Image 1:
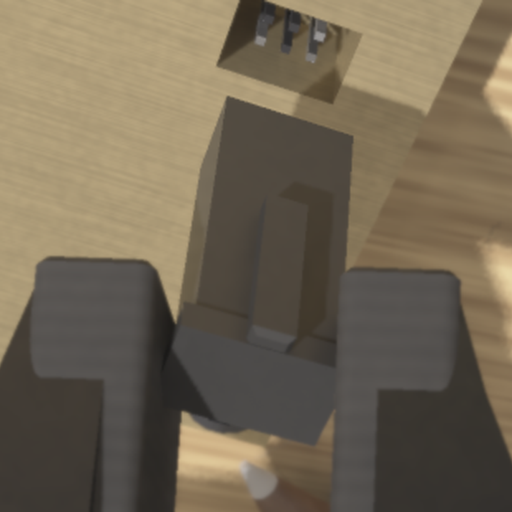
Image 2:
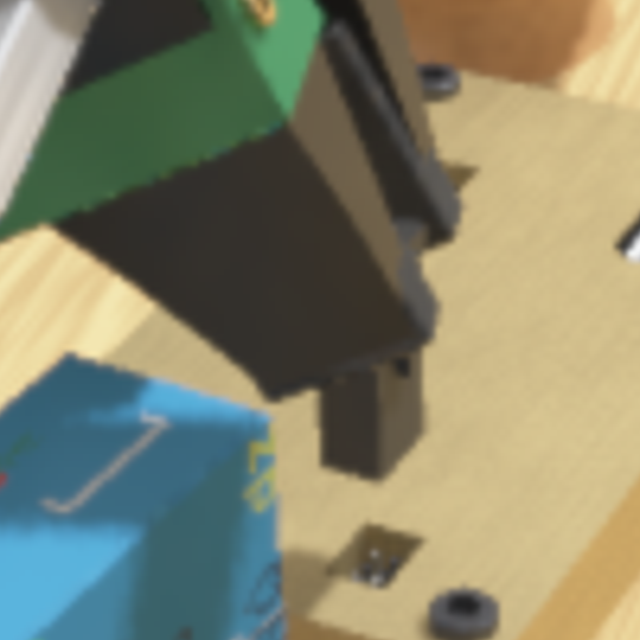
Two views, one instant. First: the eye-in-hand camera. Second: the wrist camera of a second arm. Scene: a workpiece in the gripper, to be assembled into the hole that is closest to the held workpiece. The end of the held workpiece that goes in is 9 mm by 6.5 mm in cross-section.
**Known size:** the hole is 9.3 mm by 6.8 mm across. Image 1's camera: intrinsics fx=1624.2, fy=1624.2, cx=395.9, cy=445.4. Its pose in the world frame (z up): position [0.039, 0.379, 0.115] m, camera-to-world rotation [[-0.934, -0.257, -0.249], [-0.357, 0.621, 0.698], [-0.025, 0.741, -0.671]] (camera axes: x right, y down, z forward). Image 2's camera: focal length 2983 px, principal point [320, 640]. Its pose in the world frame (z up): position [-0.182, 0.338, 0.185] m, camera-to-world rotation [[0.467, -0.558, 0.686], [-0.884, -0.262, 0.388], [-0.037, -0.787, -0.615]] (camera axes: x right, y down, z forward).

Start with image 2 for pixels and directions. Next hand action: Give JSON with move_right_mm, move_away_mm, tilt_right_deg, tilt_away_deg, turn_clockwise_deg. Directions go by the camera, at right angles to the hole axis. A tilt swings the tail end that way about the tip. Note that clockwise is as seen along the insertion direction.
{"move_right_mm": -0.1, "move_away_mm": 0.0, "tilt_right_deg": 0, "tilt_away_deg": 0, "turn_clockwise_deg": 0}
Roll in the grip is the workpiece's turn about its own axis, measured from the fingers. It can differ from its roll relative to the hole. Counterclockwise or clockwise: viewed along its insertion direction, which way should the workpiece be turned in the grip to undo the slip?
It should be turned counterclockwise in the grip.
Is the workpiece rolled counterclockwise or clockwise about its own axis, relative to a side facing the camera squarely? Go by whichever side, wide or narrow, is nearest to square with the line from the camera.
Clockwise
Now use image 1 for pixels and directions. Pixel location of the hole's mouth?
[288, 50]
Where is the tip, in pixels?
[276, 149]
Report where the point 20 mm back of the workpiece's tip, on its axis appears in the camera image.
[254, 352]
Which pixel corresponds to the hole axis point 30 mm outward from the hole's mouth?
[255, 331]
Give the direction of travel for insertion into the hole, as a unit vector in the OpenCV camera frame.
[0.02, -0.74, 0.67]
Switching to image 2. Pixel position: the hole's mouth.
[375, 555]
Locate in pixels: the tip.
[372, 453]
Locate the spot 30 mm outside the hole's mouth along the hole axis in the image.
[366, 290]
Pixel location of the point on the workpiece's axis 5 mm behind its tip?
[371, 409]
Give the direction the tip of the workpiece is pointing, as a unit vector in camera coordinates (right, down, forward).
[0.04, 0.78, 0.62]
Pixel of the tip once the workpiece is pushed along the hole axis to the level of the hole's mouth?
[376, 555]
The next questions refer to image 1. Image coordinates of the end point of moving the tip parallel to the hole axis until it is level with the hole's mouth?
[288, 49]
